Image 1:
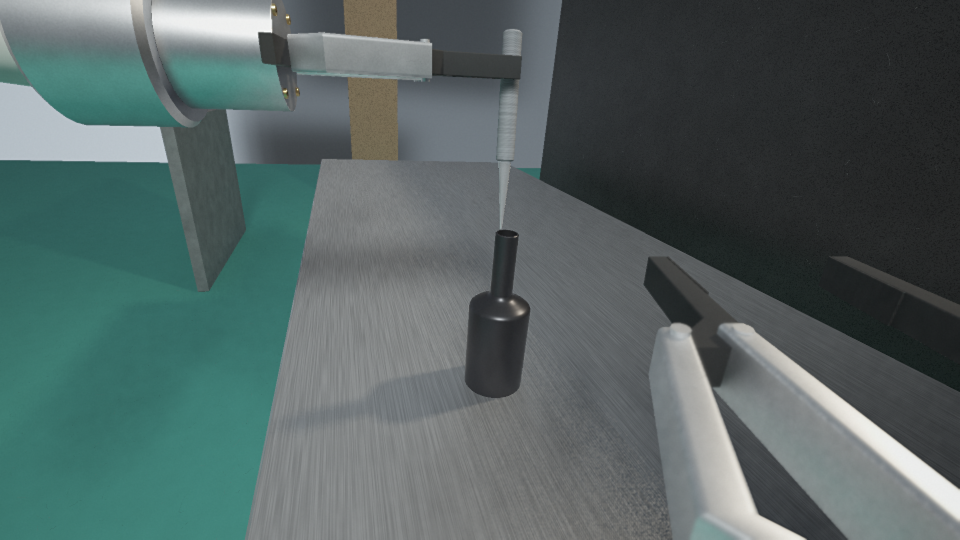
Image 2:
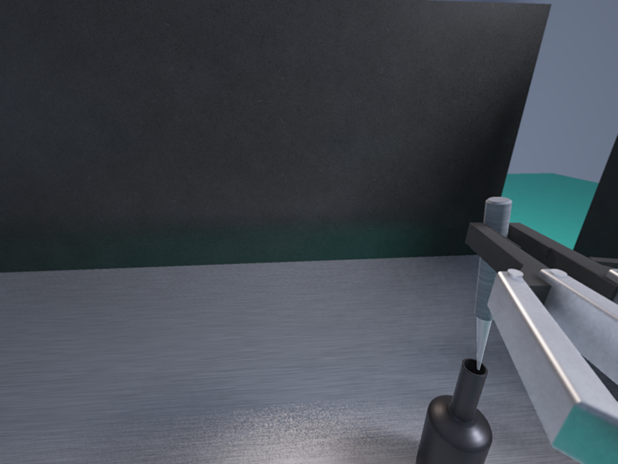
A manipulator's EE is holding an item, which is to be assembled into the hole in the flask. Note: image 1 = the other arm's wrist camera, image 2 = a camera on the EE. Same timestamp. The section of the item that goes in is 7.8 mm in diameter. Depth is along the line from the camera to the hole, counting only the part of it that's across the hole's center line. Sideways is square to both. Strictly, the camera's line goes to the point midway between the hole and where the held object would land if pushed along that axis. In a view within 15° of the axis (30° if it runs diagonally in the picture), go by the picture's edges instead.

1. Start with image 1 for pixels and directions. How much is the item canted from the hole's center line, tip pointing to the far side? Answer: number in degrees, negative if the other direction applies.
-7
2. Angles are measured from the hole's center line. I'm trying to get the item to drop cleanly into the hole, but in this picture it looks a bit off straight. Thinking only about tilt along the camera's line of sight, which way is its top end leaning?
Away from the camera
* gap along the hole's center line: 2.8 mm
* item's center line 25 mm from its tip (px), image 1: (503, 190)
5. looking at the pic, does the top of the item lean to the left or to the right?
left
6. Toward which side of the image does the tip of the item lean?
Right
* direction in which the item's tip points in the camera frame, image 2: [0.13, 0.92, 0.37]
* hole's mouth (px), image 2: (474, 366)
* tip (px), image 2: (478, 369)
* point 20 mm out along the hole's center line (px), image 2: (481, 343)
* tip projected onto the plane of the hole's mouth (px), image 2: (477, 372)
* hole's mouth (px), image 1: (507, 233)
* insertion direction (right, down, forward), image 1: [-0.07, 0.91, 0.40]
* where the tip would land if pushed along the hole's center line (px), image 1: (500, 232)
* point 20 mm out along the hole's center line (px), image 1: (510, 203)
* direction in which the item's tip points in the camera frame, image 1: [-0.05, 0.96, 0.28]
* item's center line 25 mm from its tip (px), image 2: (481, 339)
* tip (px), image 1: (500, 228)
